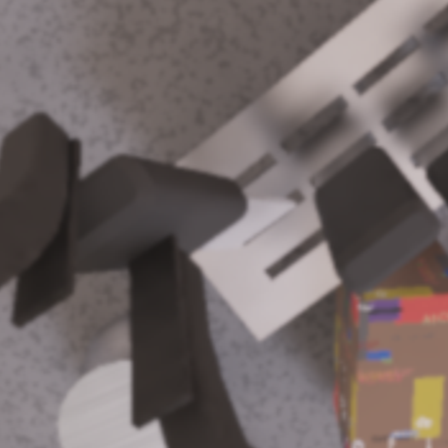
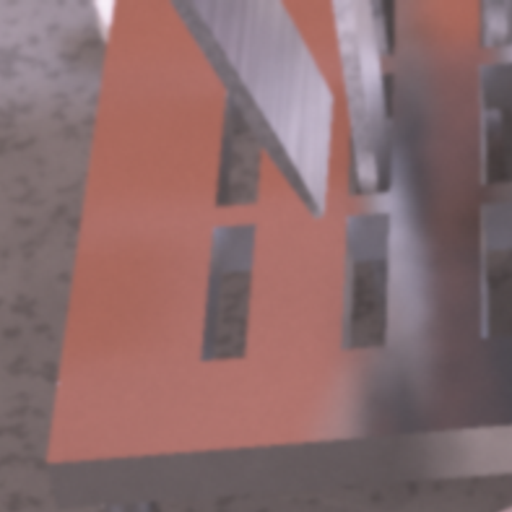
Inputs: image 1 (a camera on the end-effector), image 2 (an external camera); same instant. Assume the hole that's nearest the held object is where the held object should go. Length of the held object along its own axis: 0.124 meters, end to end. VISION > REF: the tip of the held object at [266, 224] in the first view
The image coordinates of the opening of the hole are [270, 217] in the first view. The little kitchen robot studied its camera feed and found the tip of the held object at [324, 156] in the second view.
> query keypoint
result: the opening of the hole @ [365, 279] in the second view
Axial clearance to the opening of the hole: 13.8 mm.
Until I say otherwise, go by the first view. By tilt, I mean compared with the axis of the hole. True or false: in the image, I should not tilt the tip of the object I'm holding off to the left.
False
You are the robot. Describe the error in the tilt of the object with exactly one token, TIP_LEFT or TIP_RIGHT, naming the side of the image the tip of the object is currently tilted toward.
TIP_RIGHT
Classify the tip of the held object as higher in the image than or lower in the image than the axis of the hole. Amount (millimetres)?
Higher, 1.5 mm
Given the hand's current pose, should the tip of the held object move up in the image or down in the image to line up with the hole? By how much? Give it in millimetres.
Down, 1.5 mm
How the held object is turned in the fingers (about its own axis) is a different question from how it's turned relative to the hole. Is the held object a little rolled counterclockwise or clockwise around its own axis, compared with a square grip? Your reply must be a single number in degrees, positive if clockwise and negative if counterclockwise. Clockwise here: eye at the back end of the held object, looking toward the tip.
2
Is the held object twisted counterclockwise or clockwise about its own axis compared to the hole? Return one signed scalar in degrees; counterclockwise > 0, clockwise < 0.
-1
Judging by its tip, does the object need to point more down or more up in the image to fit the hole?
up
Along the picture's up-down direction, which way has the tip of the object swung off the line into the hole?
Downward
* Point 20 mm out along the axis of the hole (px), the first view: [272, 236]
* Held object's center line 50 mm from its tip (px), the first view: [217, 222]
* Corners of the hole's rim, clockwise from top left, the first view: [234, 235], [297, 187], [306, 199], [244, 246]
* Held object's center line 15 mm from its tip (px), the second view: [244, 28]
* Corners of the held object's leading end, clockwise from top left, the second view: [324, 100], [332, 96], [323, 216], [315, 219]
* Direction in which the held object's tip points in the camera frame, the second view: [0.43, 0.66, 0.62]
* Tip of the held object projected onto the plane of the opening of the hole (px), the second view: [343, 282]
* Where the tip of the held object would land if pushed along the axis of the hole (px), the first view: [265, 211]
